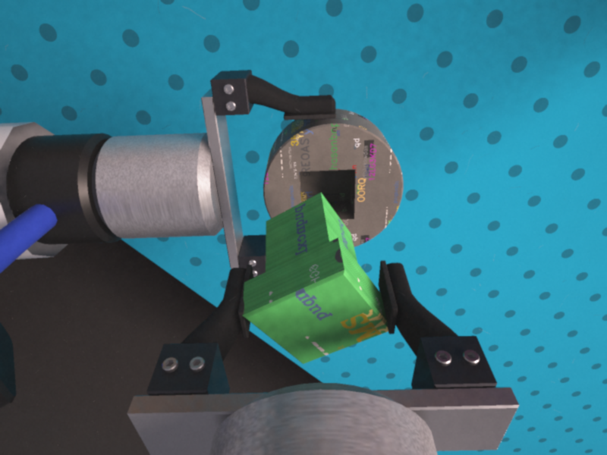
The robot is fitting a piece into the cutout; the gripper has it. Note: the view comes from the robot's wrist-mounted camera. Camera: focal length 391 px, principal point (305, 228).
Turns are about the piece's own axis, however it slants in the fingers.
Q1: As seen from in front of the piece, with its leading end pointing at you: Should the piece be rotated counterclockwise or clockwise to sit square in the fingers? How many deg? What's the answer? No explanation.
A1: 29 degrees counterclockwise

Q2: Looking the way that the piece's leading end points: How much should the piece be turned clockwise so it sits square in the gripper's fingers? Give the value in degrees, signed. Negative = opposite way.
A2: 29

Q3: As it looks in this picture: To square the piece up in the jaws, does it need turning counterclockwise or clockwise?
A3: Clockwise

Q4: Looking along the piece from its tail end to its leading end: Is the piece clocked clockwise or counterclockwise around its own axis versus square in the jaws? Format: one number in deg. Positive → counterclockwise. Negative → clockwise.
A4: 29
